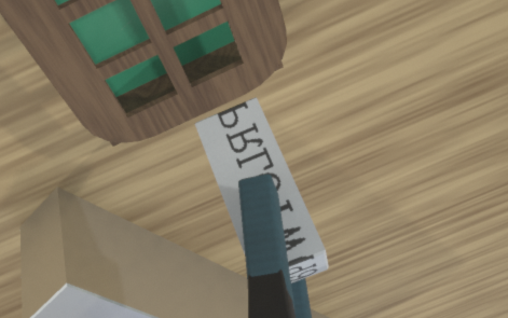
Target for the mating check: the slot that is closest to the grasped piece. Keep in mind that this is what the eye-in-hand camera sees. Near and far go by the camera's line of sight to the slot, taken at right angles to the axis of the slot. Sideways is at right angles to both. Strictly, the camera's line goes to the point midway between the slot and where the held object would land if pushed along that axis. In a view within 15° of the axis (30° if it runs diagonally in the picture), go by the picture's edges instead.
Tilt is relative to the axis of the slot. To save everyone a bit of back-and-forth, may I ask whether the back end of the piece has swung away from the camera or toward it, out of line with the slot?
Away

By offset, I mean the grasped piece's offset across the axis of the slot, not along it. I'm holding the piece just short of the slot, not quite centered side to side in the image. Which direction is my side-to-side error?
Leftward.

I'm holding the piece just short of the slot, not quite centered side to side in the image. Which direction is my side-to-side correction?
Rightward.
